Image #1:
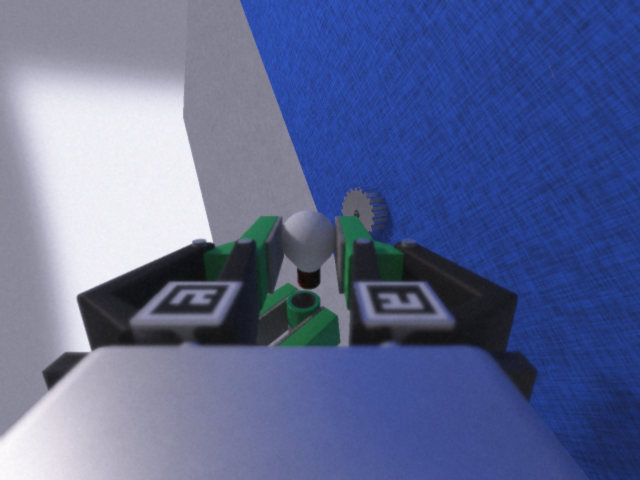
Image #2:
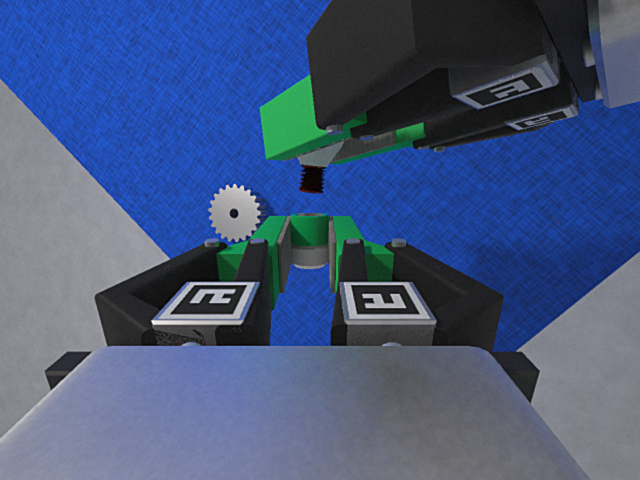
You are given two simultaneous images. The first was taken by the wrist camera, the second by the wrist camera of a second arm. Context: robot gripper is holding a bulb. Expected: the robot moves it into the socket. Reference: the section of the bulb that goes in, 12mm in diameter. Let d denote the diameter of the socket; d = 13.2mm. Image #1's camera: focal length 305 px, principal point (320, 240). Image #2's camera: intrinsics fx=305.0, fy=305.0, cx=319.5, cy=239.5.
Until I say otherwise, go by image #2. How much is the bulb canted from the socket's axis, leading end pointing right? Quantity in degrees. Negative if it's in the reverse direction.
-5.9
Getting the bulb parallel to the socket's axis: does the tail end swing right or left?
Left
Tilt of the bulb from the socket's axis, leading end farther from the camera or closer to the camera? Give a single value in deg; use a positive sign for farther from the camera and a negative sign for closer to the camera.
+5.2
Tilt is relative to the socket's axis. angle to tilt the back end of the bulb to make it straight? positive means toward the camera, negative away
-5.2°
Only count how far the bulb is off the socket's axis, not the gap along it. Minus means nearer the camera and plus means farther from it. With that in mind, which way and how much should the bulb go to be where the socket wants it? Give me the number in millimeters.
-3.3 mm
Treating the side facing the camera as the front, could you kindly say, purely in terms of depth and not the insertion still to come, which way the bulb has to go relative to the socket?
Toward the front
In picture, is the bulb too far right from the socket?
Yes
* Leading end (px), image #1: (308, 282)
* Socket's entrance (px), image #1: (303, 300)
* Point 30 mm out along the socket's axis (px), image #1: (302, 250)
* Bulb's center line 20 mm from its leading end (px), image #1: (308, 251)
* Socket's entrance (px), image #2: (309, 214)
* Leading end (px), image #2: (311, 191)
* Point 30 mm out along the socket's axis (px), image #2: (309, 146)
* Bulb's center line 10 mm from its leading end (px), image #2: (313, 169)
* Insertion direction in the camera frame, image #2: [0.00, 0.98, 0.18]
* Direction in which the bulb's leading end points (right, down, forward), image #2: [-0.11, 0.96, 0.27]
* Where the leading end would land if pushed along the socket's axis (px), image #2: (311, 213)
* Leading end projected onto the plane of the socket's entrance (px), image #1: (309, 298)
